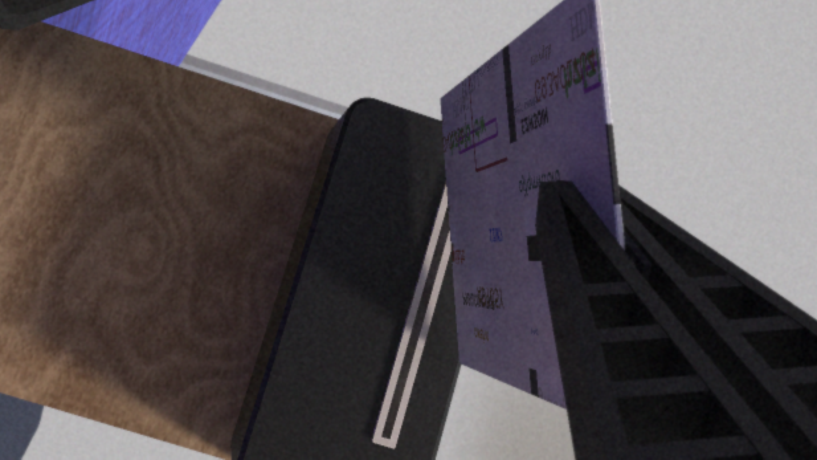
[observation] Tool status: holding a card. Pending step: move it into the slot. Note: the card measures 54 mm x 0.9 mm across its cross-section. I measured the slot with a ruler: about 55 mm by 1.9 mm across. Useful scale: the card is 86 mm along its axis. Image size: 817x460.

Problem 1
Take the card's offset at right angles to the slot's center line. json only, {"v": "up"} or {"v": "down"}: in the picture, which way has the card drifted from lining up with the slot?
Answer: {"v": "up"}

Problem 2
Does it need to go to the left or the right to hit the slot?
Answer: left

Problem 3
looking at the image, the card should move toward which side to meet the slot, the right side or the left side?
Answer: the left side

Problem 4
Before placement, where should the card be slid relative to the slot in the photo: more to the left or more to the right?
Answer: It should be slid more to the left.

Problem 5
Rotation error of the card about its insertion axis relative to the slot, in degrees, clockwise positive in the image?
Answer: -20

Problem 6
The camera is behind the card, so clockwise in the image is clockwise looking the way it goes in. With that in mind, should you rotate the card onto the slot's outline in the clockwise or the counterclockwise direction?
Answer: Rotate it in the clockwise direction.
